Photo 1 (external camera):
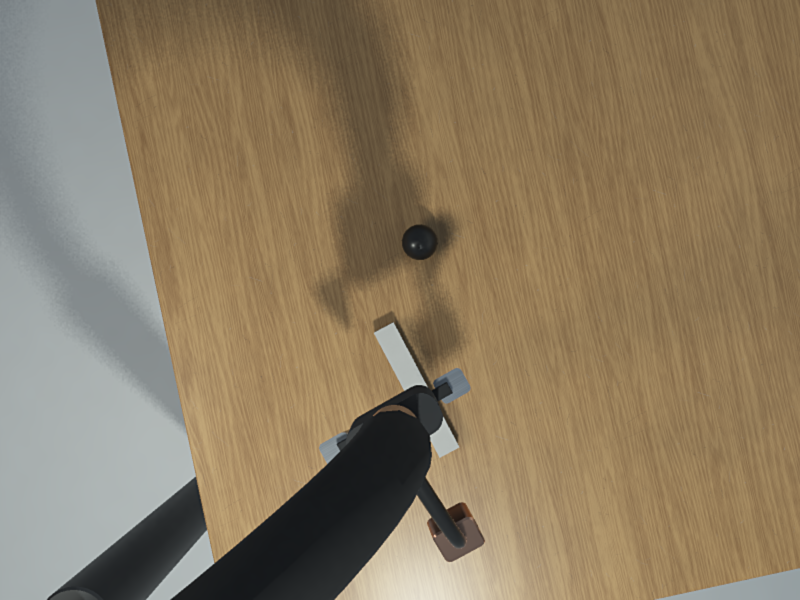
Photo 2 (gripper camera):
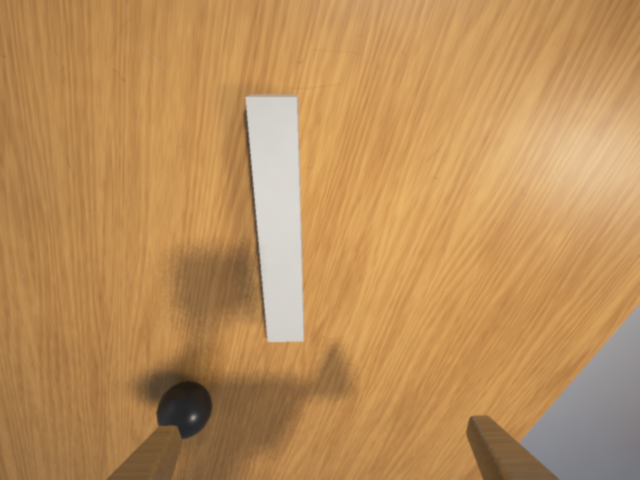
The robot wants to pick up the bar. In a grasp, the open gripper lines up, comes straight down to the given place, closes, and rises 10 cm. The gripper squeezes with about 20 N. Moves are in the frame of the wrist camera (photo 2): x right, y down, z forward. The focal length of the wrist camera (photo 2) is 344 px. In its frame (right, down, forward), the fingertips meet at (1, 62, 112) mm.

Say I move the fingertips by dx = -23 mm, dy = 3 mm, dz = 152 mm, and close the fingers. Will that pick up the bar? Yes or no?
Yes

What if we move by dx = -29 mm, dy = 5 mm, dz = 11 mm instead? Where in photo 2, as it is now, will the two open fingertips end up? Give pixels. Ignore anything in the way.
(110, 431) and (372, 422)

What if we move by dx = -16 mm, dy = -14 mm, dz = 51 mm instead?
(189, 342) and (387, 336)
